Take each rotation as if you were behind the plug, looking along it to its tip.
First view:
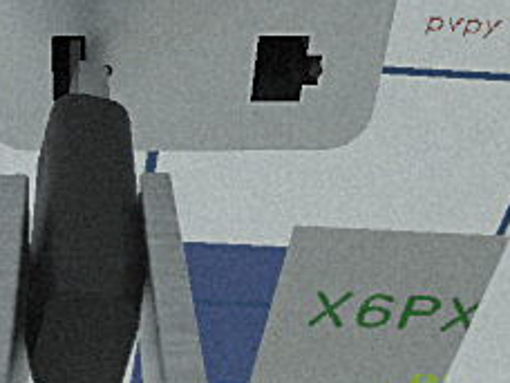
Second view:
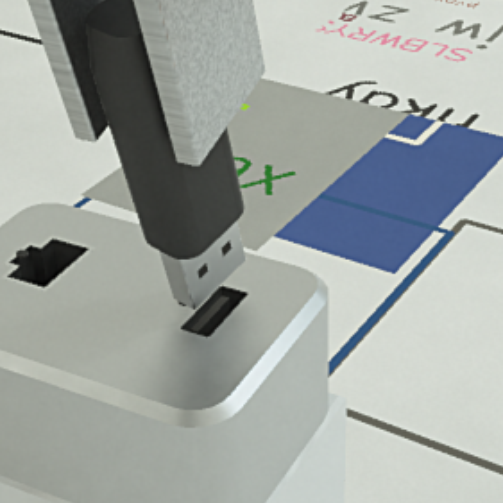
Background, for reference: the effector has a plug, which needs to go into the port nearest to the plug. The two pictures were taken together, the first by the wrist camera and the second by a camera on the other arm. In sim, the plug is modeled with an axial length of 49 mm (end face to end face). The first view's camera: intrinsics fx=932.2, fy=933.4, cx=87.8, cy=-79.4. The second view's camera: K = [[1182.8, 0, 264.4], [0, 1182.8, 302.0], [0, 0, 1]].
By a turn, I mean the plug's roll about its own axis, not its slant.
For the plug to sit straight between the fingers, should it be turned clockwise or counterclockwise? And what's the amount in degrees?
14° counterclockwise

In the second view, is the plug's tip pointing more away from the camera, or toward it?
away

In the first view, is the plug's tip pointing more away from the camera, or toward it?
away

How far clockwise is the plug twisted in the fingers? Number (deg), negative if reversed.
14
